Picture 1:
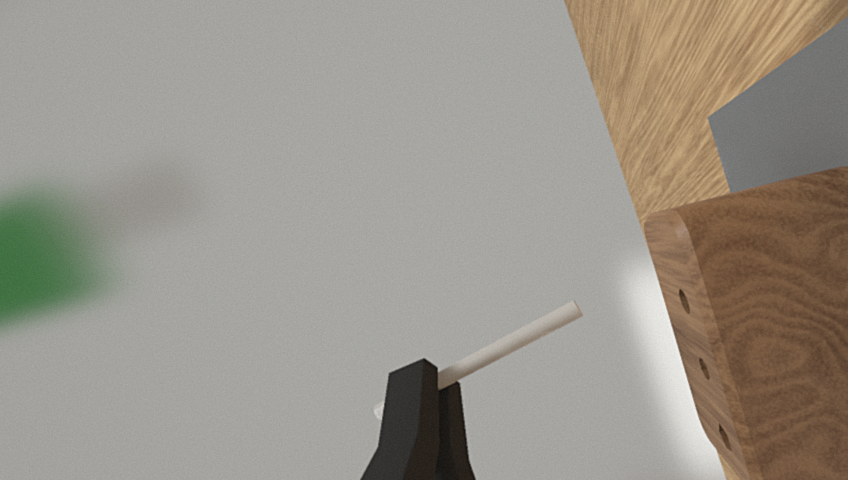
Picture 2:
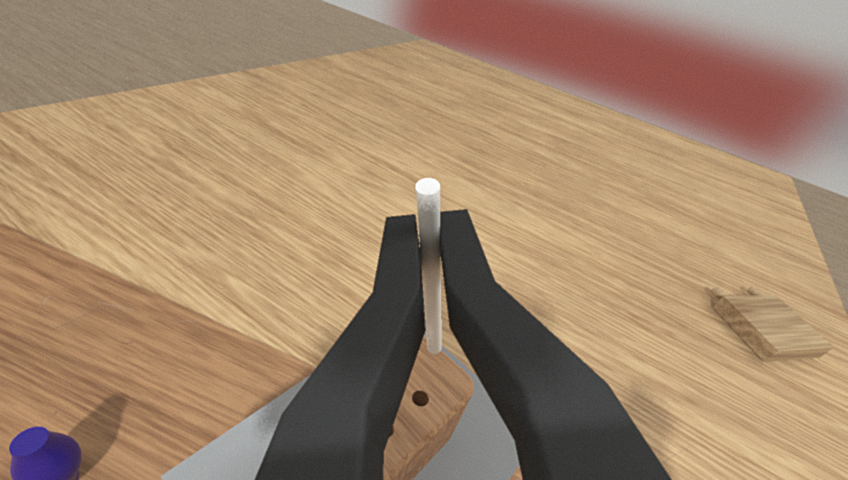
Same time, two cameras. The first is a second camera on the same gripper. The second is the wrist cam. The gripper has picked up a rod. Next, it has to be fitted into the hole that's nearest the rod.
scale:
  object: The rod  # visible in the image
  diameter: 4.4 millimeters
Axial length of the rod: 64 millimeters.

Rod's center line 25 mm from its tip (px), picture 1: x=492, y=353
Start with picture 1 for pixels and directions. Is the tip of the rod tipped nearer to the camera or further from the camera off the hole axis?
Nearer
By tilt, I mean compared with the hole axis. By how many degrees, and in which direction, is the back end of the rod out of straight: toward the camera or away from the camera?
6°, away from the camera
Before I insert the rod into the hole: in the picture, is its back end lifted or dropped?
Dropped
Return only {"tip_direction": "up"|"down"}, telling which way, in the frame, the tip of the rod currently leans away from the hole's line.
{"tip_direction": "up"}
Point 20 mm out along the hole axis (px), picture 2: x=433, y=362
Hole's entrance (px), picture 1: x=684, y=301
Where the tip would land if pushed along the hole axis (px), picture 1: x=677, y=288
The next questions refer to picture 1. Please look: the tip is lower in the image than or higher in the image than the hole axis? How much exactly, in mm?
Higher, 3.2 mm
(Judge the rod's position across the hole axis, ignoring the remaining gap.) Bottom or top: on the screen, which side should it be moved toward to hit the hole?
bottom
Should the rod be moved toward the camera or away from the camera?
toward the camera
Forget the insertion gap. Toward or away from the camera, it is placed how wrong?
Too far away from the camera
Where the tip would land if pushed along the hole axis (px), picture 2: x=420, y=387
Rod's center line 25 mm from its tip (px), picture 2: x=432, y=301
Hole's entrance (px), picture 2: x=420, y=398
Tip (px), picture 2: x=434, y=347
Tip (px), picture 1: x=578, y=308
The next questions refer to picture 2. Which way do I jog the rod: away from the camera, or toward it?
toward
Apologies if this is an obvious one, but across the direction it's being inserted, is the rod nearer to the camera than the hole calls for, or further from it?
further
